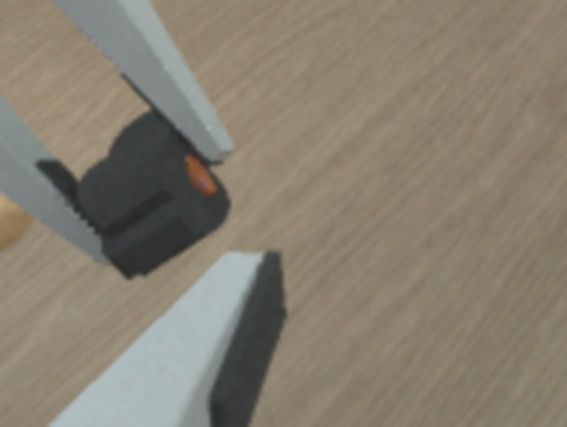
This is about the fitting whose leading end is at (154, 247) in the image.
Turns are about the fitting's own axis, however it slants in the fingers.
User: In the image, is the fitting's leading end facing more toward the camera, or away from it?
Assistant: toward
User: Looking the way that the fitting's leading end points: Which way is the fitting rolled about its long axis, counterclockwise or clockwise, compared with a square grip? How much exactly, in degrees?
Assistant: 13 degrees counterclockwise
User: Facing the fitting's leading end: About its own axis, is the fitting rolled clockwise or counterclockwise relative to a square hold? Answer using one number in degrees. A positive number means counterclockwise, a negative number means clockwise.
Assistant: -13
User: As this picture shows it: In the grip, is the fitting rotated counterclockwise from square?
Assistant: no
